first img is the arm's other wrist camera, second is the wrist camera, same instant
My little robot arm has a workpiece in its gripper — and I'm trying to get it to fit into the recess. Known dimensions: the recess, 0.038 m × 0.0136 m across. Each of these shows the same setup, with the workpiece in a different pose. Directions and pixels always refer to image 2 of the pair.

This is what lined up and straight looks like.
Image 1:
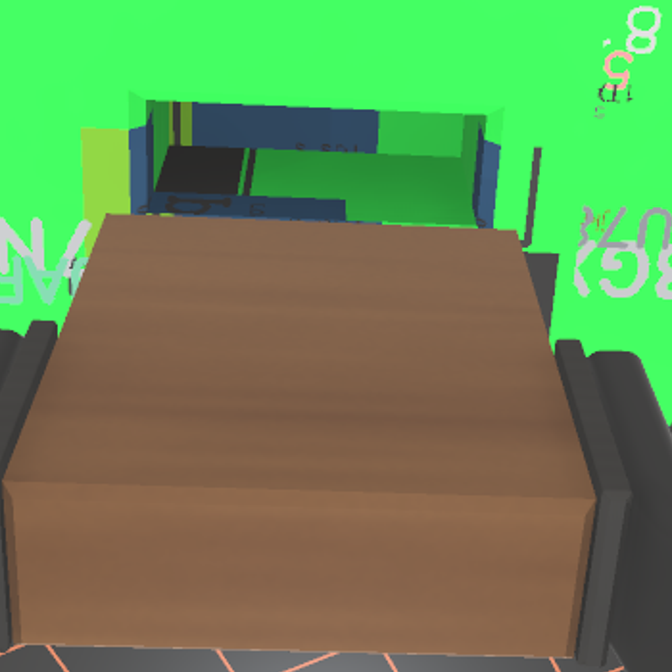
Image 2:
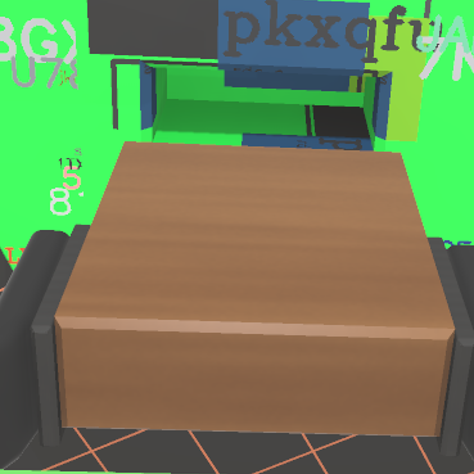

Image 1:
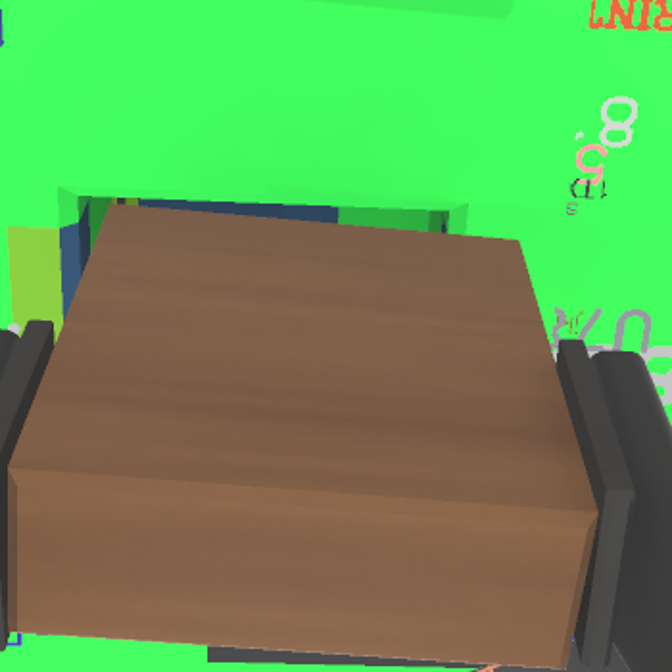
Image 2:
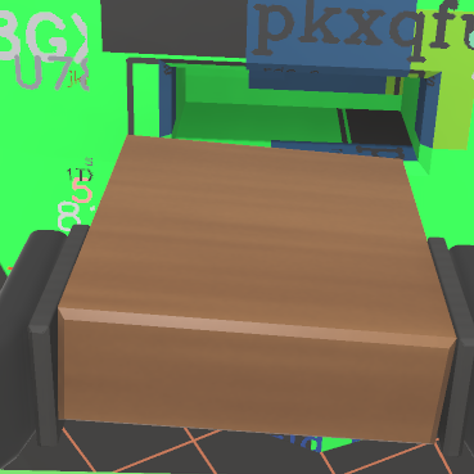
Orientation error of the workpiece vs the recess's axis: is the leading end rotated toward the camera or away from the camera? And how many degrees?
0.0 degrees
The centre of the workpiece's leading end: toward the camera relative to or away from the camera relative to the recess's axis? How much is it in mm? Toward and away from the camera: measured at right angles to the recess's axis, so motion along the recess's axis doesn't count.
Away, 5.0 mm
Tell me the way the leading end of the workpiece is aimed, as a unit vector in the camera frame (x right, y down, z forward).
[-0.03, -0.41, 0.91]

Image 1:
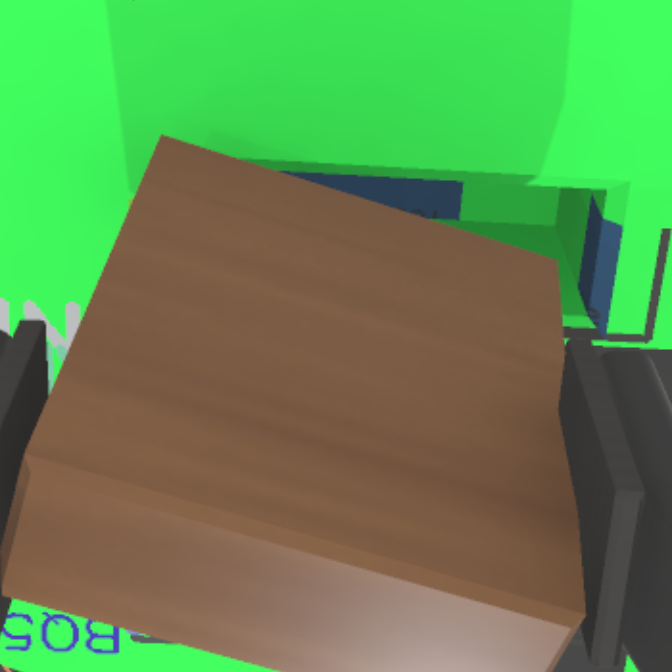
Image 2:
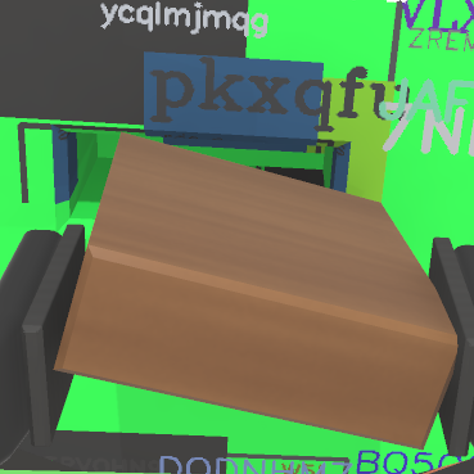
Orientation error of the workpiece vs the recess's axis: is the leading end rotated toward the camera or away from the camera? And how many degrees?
Away, 8.6 degrees
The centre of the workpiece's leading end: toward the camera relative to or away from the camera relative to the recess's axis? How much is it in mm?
Away, 0.8 mm
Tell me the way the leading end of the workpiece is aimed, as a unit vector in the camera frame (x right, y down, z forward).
[-0.12, -0.28, 0.95]
